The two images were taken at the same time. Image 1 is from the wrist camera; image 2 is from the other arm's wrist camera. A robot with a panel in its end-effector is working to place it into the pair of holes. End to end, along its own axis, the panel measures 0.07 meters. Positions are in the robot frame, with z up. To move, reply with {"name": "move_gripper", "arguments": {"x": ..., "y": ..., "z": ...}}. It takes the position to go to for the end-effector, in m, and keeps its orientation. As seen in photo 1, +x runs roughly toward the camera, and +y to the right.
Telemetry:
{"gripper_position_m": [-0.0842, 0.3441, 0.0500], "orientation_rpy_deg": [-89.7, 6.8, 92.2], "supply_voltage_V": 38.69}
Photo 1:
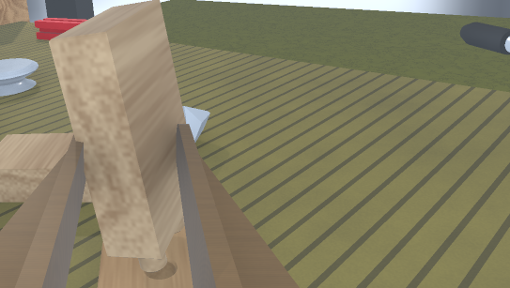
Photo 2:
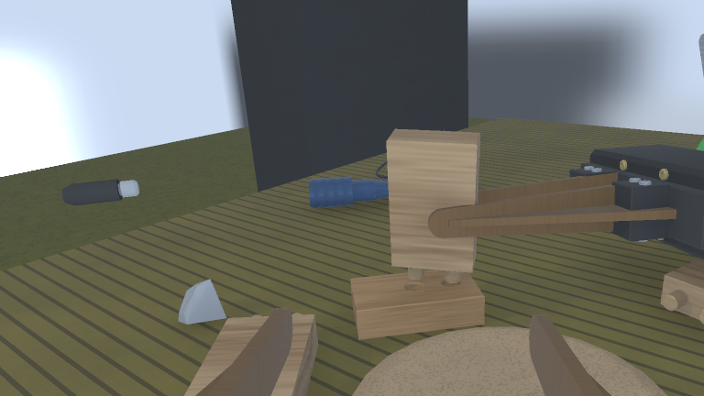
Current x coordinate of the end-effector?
-0.0842 m

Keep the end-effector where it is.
{"name": "move_gripper", "arguments": {"x": -0.0842, "y": 0.3441, "z": 0.0500}}
